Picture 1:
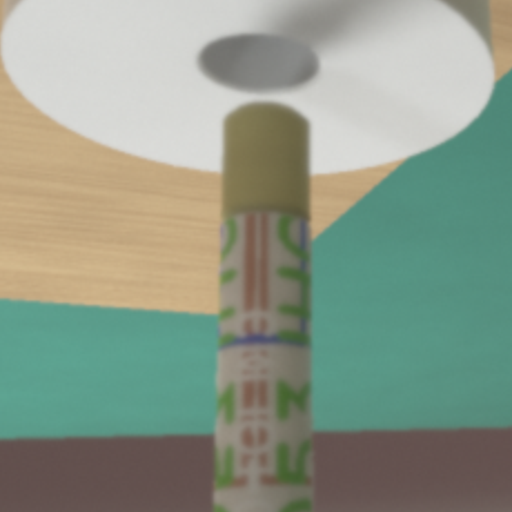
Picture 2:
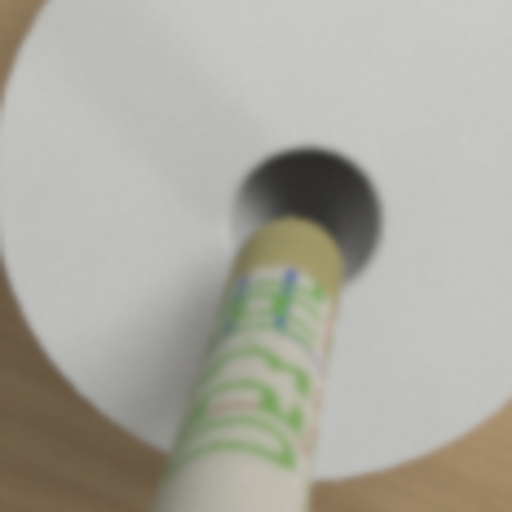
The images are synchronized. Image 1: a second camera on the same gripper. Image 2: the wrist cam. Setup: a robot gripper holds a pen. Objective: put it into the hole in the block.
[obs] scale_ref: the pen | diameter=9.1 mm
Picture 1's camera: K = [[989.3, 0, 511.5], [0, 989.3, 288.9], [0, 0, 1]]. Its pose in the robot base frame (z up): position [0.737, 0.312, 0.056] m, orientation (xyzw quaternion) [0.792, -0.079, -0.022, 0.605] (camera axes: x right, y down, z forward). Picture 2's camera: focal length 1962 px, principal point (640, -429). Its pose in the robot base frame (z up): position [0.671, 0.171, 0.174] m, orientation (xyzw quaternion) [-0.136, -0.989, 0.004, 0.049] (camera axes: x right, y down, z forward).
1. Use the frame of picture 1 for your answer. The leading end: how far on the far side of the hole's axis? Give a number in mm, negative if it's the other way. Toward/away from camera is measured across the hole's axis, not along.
-1.7
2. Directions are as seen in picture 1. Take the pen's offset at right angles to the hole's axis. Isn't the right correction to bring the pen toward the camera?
No
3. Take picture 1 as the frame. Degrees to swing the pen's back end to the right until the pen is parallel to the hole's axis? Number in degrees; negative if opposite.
0
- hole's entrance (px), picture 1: (261, 65)
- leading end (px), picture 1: (267, 116)
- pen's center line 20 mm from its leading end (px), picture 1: (265, 296)
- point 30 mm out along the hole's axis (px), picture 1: (259, 330)
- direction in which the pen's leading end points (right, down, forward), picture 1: [-0.06, -0.96, 0.27]
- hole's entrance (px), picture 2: (304, 224)
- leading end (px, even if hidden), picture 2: (288, 270)
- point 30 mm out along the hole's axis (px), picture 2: (273, 355)
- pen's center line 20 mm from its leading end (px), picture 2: (265, 363)
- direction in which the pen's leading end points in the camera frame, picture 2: [-0.10, 0.02, 1.00]
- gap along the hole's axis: 6.9 mm
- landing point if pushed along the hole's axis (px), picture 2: (294, 244)
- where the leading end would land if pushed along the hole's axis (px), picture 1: (267, 58)
